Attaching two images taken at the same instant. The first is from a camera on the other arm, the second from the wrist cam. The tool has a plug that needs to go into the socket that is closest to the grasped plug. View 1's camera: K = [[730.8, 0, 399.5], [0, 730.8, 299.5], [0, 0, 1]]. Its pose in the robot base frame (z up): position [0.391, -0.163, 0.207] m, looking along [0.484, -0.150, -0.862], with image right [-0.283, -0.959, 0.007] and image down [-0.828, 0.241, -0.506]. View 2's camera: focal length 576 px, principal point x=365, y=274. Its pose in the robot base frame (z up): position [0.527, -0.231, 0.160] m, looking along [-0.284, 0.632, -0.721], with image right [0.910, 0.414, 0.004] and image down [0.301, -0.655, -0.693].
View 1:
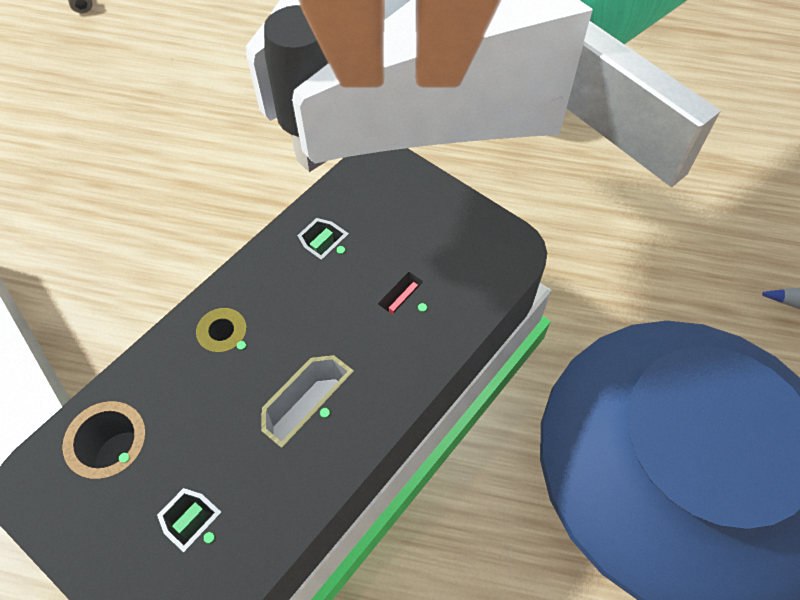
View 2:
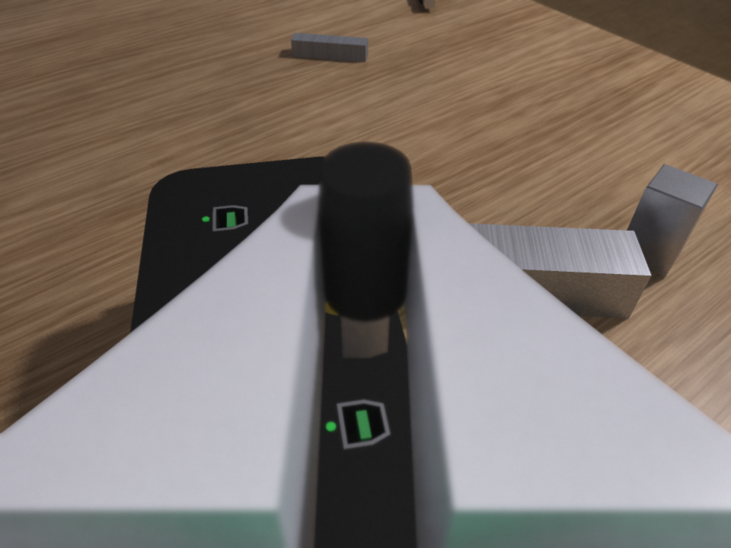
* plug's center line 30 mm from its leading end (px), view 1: x=298, y=47
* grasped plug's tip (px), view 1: x=313, y=154
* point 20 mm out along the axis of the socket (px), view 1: x=313, y=187
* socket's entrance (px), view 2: x=363, y=422
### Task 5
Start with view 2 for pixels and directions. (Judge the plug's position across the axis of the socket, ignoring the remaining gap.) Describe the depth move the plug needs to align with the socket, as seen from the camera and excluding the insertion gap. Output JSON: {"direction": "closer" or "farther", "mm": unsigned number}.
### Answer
{"direction": "farther", "mm": 1.4}
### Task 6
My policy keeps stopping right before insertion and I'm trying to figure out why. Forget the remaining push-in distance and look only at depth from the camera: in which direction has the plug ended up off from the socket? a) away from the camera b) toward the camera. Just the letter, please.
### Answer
b
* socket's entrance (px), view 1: x=321, y=236
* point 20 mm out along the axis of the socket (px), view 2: x=363, y=366
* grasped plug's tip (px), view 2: x=365, y=339
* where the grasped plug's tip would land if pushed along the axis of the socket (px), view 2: x=364, y=428
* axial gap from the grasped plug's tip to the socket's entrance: 30.0 mm
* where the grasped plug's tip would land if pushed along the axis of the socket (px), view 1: x=324, y=233
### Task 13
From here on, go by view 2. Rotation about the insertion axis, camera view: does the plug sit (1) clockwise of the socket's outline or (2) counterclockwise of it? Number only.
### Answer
1
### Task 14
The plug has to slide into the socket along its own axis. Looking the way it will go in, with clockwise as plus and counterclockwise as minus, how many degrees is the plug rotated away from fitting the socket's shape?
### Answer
+10°
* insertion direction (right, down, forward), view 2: [0.00, 0.69, 0.72]
